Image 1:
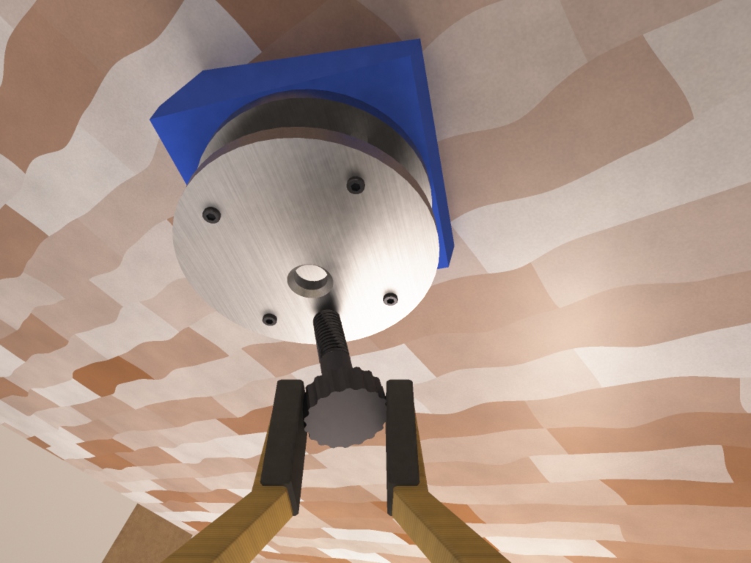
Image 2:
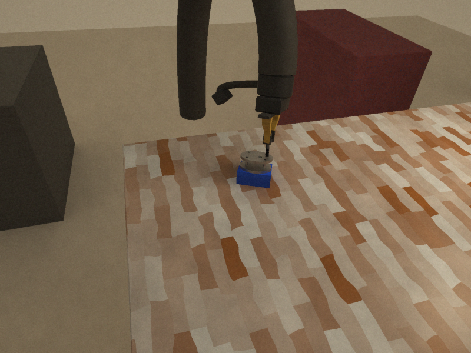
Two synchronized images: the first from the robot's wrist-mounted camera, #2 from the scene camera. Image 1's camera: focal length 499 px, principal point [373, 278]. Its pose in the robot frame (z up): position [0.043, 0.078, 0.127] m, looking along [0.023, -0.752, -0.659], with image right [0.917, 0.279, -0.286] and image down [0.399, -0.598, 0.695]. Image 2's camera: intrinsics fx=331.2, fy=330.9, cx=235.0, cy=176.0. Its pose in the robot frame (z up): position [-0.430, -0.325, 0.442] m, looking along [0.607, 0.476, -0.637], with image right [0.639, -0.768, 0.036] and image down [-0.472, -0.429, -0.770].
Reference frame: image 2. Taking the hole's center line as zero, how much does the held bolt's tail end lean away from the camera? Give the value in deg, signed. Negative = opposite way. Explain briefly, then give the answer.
If it were straight, the held bolt would be seen about 71° from end-on
It's seen about 85° from end-on
Its tail end leans 85 - 71 = 14° away from the camera, so its leading end points towards the camera
Answer: 14
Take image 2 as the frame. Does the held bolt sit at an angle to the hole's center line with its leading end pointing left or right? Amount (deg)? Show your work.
Leading end at [267, 157]
20 mm back along its center line: [267, 147]
If it were straight, that would be at [268, 147]
The difference has a component of 0.9 px left
At about 0.5 px/mm, that's 0.9 / 0.5 = 1.8 mm
Its tail end leans asin(1.8 / 20) = 5° that way, so its leading end points right
Answer: 5 deg right
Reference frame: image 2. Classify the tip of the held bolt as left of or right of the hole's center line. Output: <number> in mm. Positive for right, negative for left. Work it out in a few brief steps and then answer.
Leading end at [267, 157], hole at [260, 156]
Gap along the axis ≈ 1.1 mm
Pushed straight in, it lands at [267, 157]
Its miss has a component of 6.9 px right
Scale that way ≈ 0.49 px/mm
Offset = 6.9 / 0.49 = 14.1 mm
Answer: 14.1
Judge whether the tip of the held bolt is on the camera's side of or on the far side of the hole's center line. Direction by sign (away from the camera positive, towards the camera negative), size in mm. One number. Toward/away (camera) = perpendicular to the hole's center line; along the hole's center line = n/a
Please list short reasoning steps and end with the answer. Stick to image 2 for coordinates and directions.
Image 2: leading end at [267, 157], hole at [260, 156]
Image 1: leading end at [326, 319], hole at [310, 281]
Let g be the gap along the axis, d the offset away from image 2's camera, and s the offset to the right in image 2
s ≈ 14.0 mm
In image 2 it looks 0.9 mm out along the axis: 0.95 g + 0.32 d = 0.9
In image 1 it looks 5.9 mm across the axis (right is positive): 0.91 d + 0.43 s = 5.9
Solving: g = 1.0 mm, d = -0.1 mm
Answer: -0.1
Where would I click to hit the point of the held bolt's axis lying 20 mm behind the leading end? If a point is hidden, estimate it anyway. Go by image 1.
[336, 369]
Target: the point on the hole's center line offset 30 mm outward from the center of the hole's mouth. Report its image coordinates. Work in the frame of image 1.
[297, 374]
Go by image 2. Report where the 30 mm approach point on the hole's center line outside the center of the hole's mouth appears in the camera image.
[261, 142]
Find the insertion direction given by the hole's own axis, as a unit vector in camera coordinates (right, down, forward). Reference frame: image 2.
[-0.08, 0.92, 0.38]
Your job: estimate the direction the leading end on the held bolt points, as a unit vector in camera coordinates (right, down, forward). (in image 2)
[-0.01, 0.99, 0.15]
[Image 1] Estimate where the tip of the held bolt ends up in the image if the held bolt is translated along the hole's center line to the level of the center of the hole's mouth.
[326, 317]
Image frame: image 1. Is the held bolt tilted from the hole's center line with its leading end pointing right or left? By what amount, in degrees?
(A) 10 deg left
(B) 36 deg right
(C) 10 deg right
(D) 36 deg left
A
